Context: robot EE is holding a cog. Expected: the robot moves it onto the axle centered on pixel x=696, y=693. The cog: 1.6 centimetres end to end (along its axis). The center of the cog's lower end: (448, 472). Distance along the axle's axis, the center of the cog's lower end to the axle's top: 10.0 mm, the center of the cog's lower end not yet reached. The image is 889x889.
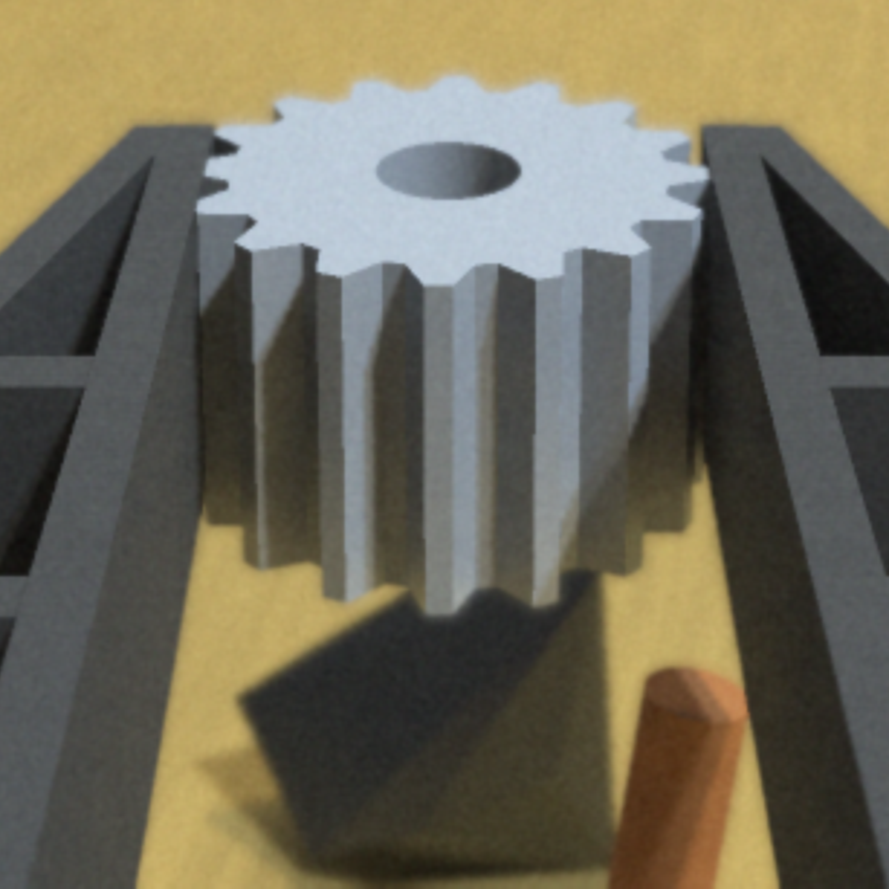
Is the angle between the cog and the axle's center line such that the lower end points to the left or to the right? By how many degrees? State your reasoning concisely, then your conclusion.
Lower end at (448, 472)
10 mm back along its center line: (448, 285)
If it were straight, that would be at (480, 280)
The difference has a component of 29.4 px to the left
At about 20.9 px/mm, that's 29.4 / 20.9 = 1.4 mm
Its rear end leans asin(1.4 / 10) = 8° that way, so its lower end points to the right
Answer: right, 8°
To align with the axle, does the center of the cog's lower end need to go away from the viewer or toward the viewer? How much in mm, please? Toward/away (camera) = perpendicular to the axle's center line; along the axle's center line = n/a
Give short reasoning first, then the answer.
Lower end at (448, 472), axle at (696, 693)
Gap along the axis ≈ 10.0 mm
Pushed straight on, it lands at (418, 658)
Its miss has a component of 22.2 px toward the viewer
Scale that way ≈ 9.92 px/mm
Offset = 22.2 / 9.92 = 2.2 mm
Answer: away, 2.2 mm
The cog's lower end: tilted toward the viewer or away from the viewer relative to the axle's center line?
away
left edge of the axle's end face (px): (643, 682)
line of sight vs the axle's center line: 62°
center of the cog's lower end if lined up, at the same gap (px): (731, 509)
